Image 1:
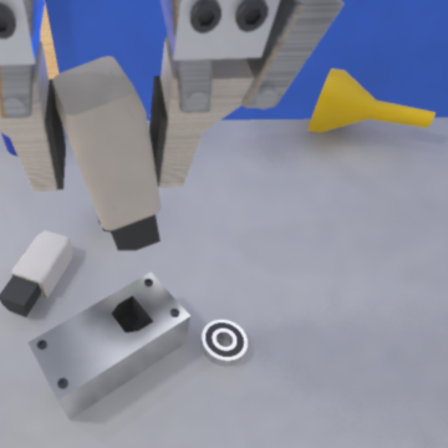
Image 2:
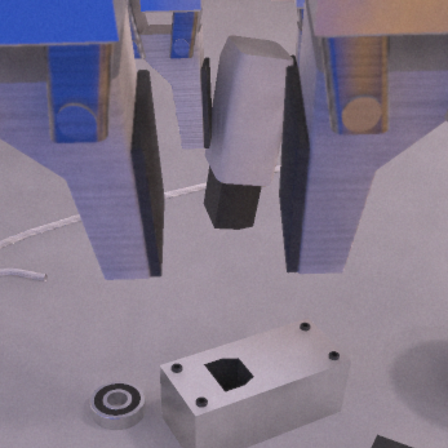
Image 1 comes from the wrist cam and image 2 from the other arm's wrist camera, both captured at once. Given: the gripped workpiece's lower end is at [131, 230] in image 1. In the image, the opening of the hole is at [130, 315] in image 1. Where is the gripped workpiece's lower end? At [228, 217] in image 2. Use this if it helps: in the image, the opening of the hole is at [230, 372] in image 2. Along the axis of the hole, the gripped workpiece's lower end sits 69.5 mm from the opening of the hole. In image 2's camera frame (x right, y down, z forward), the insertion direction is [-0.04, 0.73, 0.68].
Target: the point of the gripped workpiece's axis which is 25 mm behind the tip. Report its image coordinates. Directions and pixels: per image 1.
[117, 180]

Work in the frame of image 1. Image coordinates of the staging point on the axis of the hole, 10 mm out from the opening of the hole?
[129, 305]

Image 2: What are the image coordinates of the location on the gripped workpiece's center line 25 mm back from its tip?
[241, 148]

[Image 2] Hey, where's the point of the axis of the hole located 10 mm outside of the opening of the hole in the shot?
[231, 354]

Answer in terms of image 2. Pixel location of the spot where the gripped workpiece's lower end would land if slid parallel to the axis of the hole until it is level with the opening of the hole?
[222, 364]

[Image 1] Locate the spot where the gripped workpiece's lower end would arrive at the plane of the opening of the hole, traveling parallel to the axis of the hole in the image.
[137, 324]

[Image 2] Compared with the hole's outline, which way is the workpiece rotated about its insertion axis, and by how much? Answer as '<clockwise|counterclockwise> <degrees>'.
clockwise 16

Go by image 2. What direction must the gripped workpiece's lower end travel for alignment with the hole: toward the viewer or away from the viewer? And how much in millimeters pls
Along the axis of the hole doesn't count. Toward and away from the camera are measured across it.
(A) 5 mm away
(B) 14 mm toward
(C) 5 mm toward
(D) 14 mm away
C

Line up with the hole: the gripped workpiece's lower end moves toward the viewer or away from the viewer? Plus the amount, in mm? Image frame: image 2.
Toward, 5 mm

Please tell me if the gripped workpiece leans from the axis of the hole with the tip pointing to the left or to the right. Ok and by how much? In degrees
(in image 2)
Left, 8°

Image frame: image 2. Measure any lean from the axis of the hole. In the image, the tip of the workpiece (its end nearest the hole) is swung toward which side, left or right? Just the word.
left

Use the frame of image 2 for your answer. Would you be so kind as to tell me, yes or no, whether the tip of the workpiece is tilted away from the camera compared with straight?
No

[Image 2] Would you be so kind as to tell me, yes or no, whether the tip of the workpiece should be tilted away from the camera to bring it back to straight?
Yes

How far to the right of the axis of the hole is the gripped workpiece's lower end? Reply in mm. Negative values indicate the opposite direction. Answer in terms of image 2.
-3

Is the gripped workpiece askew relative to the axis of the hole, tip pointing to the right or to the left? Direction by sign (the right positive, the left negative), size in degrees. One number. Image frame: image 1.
8
